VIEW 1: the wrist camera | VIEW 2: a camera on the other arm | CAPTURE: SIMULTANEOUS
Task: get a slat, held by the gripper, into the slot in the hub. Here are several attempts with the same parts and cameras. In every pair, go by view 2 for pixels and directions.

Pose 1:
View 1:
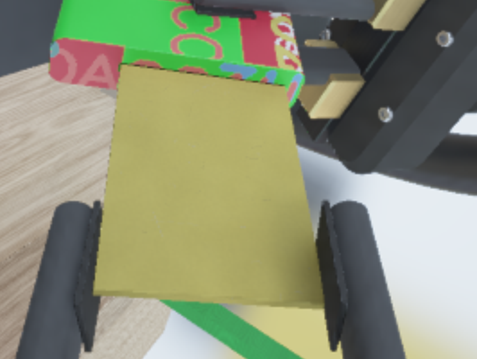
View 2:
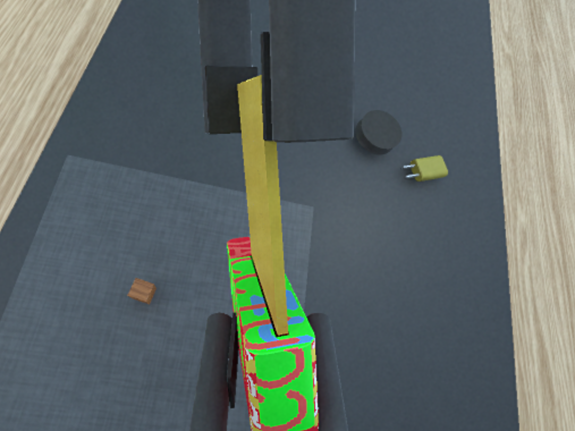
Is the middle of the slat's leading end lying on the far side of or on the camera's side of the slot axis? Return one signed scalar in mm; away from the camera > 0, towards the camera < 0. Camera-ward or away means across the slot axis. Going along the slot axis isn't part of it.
0
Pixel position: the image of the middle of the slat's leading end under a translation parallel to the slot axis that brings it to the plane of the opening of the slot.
[266, 287]
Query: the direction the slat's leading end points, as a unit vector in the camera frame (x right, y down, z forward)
[0.07, 0.97, 0.22]

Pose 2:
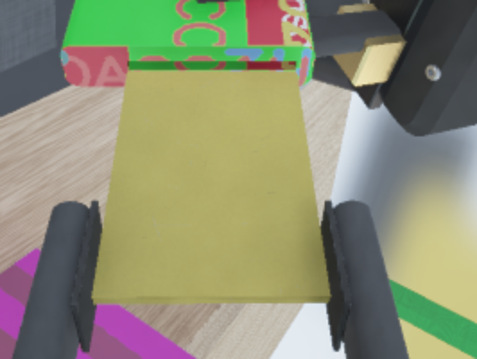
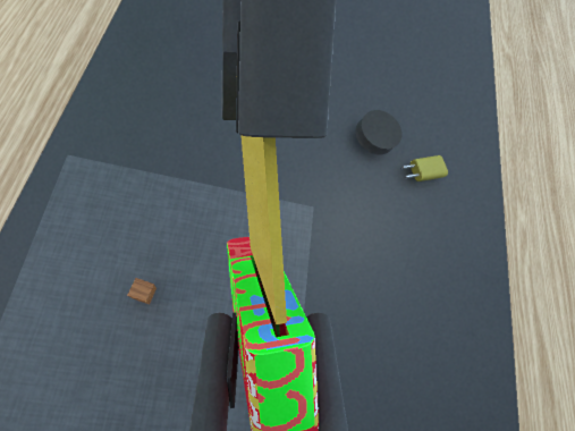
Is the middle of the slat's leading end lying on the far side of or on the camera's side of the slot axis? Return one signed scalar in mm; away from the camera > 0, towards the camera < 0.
0
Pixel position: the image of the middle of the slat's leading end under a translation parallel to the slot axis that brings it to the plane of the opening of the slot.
[265, 287]
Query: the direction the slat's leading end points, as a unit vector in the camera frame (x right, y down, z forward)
[0.07, 0.97, 0.22]

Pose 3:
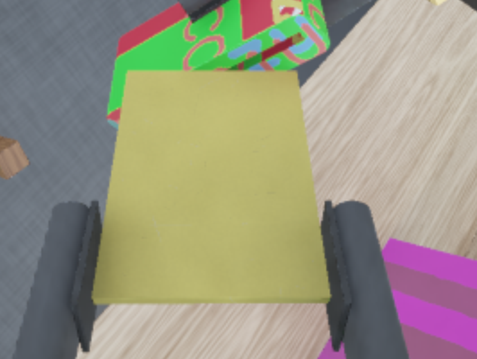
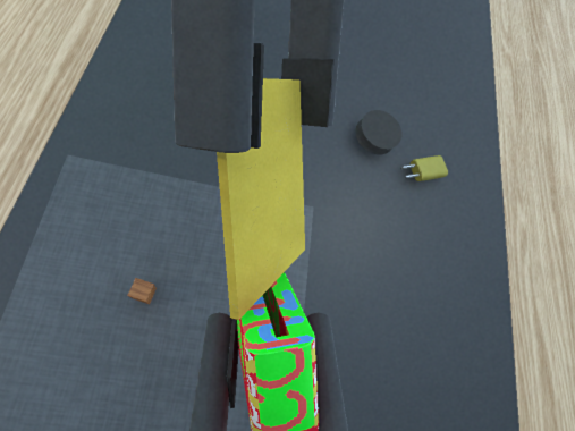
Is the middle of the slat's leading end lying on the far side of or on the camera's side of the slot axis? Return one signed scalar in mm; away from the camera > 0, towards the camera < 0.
4
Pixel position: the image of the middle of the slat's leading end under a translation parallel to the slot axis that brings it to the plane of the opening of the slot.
[274, 279]
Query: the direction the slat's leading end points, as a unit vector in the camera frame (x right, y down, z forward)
[0.05, 0.97, 0.22]

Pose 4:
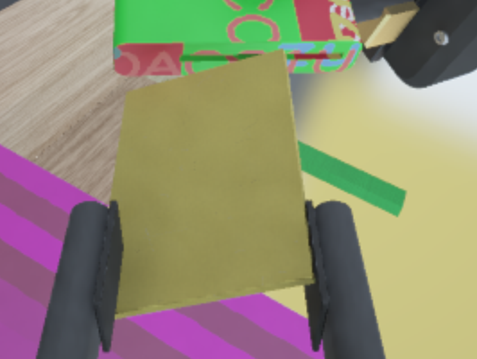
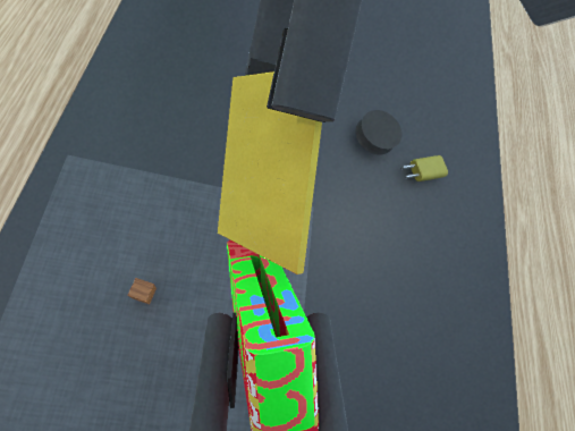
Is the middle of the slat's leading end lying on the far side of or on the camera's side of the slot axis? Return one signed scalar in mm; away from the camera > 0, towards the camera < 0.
15
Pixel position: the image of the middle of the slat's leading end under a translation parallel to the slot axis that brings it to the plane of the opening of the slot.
[255, 262]
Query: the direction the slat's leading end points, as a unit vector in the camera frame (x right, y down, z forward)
[-0.11, 0.99, 0.09]

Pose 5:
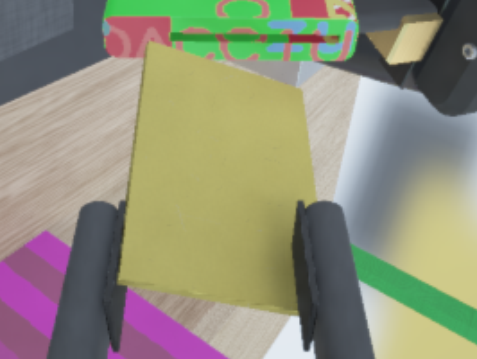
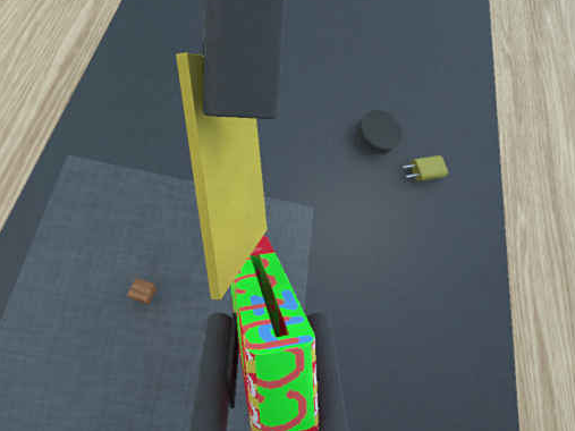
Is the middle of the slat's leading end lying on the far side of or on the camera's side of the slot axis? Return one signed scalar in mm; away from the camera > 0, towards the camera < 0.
6
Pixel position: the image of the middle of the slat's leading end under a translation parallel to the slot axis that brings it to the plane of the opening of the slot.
[246, 277]
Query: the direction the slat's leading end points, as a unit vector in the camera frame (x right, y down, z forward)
[0.09, 0.97, 0.24]

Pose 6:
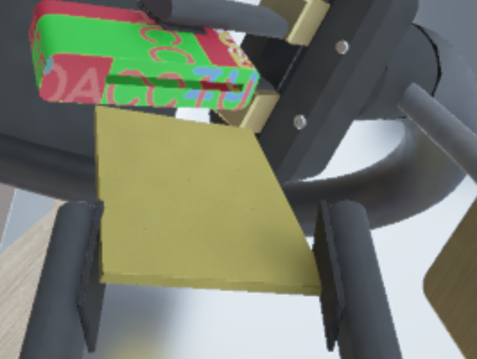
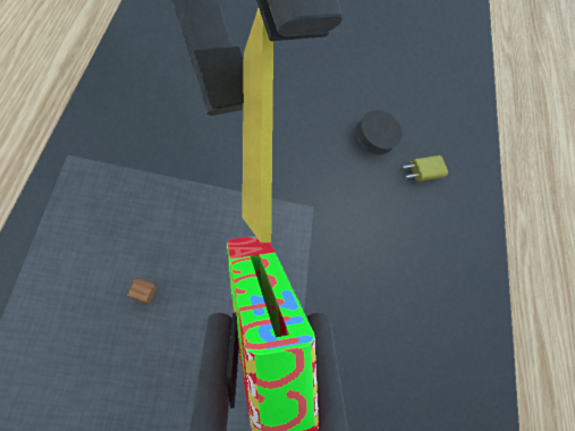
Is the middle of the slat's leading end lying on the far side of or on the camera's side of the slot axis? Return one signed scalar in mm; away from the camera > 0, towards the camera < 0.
5
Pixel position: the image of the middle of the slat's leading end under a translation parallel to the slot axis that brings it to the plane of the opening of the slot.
[257, 278]
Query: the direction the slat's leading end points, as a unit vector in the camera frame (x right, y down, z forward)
[-0.01, 1.00, 0.02]
